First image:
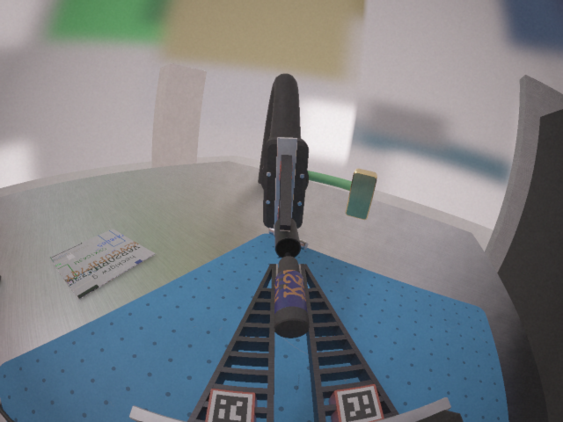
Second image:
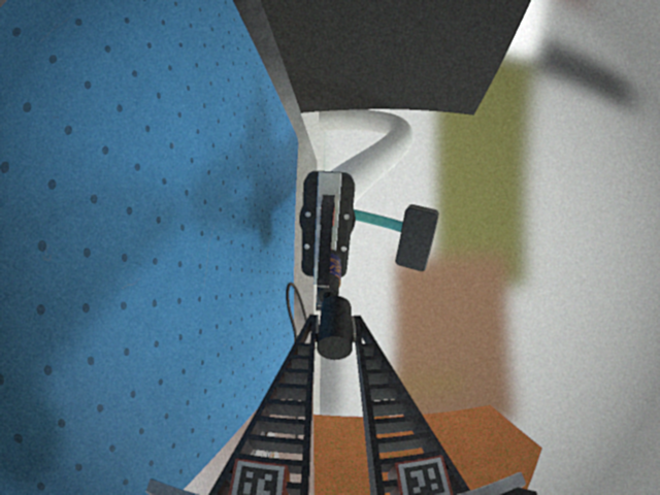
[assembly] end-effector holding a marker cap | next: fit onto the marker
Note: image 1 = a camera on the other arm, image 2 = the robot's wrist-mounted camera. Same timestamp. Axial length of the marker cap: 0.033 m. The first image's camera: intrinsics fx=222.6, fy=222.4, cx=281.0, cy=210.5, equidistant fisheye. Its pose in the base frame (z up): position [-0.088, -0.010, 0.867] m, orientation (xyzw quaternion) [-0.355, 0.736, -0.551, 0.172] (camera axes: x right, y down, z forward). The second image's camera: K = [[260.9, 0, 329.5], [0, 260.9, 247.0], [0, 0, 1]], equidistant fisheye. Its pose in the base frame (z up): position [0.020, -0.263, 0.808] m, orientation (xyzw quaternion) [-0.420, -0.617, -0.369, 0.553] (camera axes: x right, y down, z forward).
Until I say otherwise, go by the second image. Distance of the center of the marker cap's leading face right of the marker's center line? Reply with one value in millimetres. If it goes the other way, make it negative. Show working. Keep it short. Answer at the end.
Leading end at (336, 307), marker at (328, 306)
Gap along the axis ≈ 0.5 mm
Pushed straight on, it lands at (336, 306)
Its miss has a component of 7.9 px right
Scale that way ≈ 1.71 px/mm
Offset = 7.9 / 1.71 = 4.6 mm
So: 4.6

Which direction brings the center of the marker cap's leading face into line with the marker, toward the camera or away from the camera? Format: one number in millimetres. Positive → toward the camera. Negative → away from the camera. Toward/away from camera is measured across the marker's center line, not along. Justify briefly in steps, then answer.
The second image: leading end at (336, 307), marker at (328, 306)
The first image: leading end at (288, 248), marker at (287, 254)
Let g be the gap along the axis, d the offset away from the second image's camera, and s the offset to the right in the second image
s ≈ 4.6 mm
In the second image it looks 0.4 mm out along the axis: 0.61 g + 0.79 d - 0.02 s = 0.4
In the first image it looks 0.4 mm across the axis (right is positive): -0.99 d + 0.14 s = 0.4
Solving: g = 0.5 mm, d = 0.2 mm
So: 0.2

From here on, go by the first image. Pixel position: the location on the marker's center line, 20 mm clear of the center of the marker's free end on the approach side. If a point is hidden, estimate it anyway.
(287, 239)

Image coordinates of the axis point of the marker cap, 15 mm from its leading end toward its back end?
(286, 237)

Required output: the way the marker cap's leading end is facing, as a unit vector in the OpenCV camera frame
[0.04, 0.40, -0.92]

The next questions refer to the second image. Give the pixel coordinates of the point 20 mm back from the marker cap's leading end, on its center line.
(335, 331)

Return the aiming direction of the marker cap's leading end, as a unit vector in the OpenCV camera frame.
[0.04, -0.45, 0.89]

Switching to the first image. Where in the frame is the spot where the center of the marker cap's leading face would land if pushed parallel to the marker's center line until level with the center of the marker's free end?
(288, 249)
